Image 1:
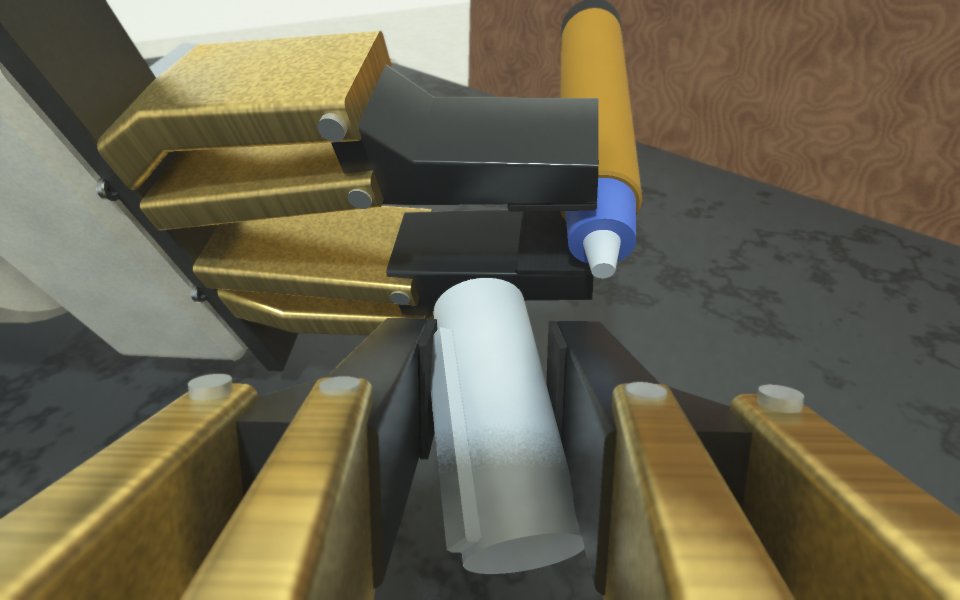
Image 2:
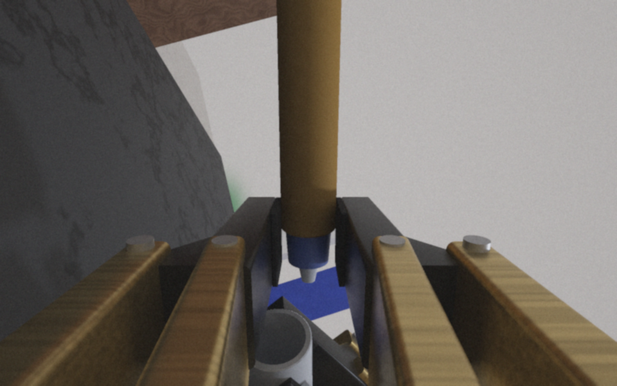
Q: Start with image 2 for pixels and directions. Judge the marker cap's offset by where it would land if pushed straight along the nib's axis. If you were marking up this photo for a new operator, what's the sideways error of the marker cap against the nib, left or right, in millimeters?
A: Left, 9.5 mm

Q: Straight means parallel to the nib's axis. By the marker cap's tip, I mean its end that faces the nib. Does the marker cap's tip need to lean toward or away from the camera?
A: It needs to lean away from the camera.

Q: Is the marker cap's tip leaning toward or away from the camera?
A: It's leaning toward the camera.

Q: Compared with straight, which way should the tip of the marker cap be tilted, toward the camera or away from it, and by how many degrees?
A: Away from the camera, 14°

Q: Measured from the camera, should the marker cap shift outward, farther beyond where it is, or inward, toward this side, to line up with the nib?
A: Outward

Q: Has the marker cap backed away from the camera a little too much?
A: No
